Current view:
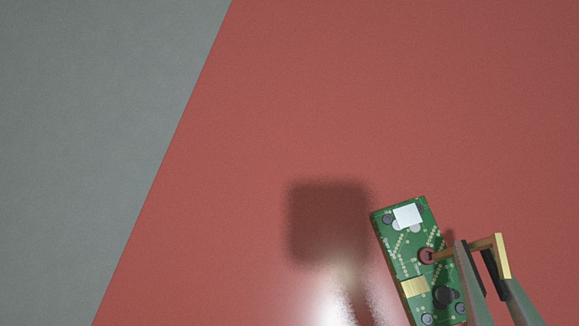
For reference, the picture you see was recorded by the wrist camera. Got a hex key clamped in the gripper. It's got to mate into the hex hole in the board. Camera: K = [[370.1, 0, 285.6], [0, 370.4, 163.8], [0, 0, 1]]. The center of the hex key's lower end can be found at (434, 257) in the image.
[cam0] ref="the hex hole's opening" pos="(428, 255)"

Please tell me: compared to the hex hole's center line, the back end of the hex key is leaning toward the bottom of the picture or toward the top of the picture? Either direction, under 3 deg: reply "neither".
Up
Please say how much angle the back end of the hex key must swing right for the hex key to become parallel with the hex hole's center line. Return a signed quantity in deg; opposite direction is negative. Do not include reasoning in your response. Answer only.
-21
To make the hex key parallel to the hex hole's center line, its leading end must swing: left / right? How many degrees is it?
21 deg right
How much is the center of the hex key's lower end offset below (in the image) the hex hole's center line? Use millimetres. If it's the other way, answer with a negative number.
1
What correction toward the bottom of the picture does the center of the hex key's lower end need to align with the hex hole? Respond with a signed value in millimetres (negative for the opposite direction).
-1
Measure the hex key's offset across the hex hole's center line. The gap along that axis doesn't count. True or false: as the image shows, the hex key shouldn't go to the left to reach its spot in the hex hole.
False
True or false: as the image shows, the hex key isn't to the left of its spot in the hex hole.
True
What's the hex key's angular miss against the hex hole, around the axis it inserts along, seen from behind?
18 degrees clockwise
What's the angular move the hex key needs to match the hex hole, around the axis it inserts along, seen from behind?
18 degrees counterclockwise
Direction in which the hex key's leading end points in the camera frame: [-0.23, 0.38, 0.89]
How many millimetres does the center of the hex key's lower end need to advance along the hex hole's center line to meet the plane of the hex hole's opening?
Hard to tell when looking along the axis: roughly 0 to 9 mm. A side view would settle it.
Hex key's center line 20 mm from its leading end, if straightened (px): (447, 254)
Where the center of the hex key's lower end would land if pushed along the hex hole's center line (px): (434, 257)
